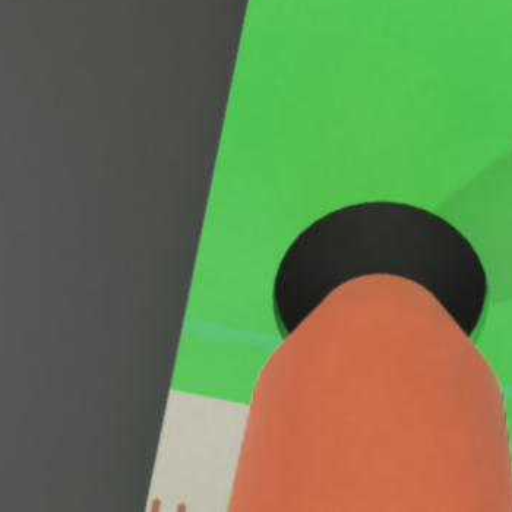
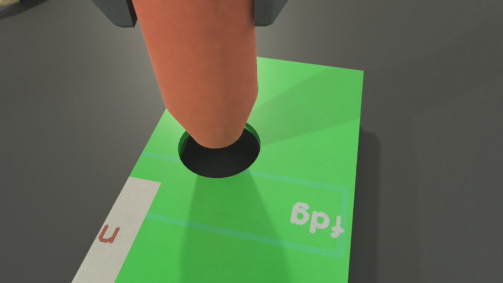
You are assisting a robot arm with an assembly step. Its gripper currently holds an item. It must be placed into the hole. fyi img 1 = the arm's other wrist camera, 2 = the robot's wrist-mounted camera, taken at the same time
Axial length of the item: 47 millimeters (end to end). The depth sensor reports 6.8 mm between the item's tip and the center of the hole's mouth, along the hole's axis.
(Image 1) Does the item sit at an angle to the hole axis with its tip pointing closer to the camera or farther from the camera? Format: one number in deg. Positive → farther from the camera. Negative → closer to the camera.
-3
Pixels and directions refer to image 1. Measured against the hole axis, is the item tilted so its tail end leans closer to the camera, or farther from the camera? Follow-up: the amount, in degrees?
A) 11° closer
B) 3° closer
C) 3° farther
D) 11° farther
C
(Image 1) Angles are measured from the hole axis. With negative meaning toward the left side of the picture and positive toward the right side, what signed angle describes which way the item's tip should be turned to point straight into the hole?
-2°
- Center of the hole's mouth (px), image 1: [380, 301]
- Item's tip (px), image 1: [381, 334]
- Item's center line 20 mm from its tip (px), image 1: [375, 468]
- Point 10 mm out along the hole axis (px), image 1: [381, 350]
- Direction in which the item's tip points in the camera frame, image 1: [0.04, -0.37, 0.93]
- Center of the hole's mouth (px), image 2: [219, 144]
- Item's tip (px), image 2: [217, 128]
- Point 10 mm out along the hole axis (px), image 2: [216, 119]
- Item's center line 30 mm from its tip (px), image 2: [200, 32]
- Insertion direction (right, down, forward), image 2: [0.01, 0.67, 0.75]
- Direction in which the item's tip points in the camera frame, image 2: [0.05, 0.62, 0.78]
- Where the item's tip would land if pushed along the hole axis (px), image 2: [219, 145]
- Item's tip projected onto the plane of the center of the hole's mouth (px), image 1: [380, 301]
